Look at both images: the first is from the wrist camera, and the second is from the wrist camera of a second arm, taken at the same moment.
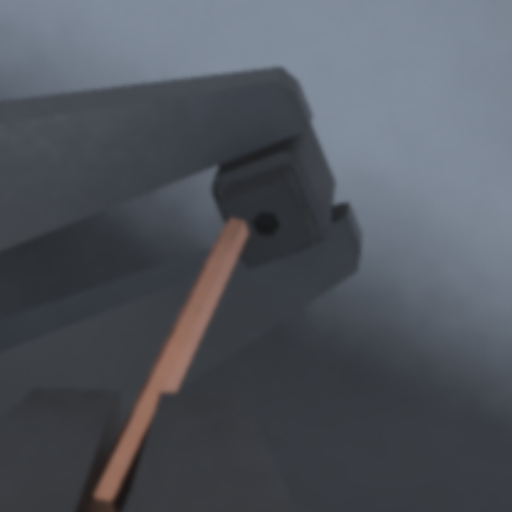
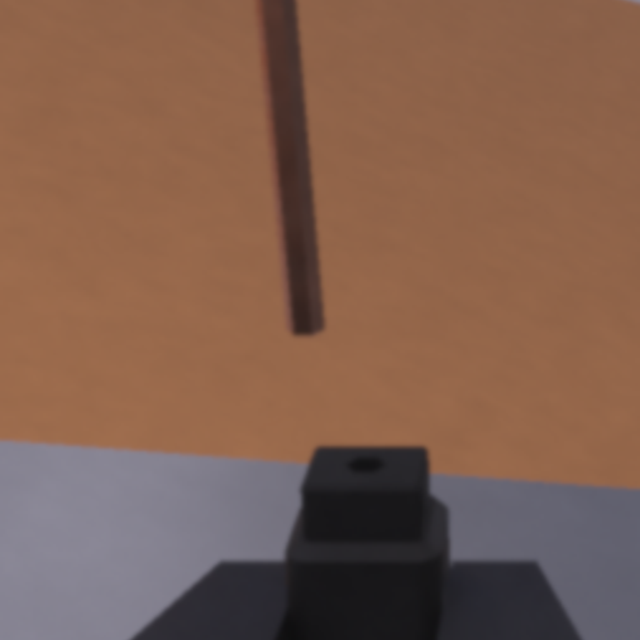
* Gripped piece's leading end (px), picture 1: [235, 229]
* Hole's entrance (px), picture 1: [266, 224]
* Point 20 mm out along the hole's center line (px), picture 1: [251, 283]
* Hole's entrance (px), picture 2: [366, 464]
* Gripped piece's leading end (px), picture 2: [306, 331]
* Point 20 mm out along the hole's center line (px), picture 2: [356, 226]
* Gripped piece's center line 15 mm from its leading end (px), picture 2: [289, 146]
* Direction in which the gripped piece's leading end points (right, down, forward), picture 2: [0.03, 0.92, 0.38]
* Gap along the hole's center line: 11.8 mm
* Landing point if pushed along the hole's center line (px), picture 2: [313, 469]
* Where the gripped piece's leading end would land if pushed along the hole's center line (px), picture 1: [245, 196]
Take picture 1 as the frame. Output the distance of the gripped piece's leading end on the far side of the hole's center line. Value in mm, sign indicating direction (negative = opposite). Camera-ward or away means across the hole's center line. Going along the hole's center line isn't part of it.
-2.7
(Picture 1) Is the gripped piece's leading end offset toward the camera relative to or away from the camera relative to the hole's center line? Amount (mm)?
Toward, 2.7 mm
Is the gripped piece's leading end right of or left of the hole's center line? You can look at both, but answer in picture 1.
Left
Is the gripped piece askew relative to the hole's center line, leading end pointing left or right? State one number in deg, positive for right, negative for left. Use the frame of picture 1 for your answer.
3
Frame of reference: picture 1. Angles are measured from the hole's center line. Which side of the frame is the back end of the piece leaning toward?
Left
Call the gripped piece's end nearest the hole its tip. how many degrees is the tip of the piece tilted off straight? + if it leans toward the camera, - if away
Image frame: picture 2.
-2°
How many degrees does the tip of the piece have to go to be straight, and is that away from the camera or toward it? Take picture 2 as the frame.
2°, toward the camera
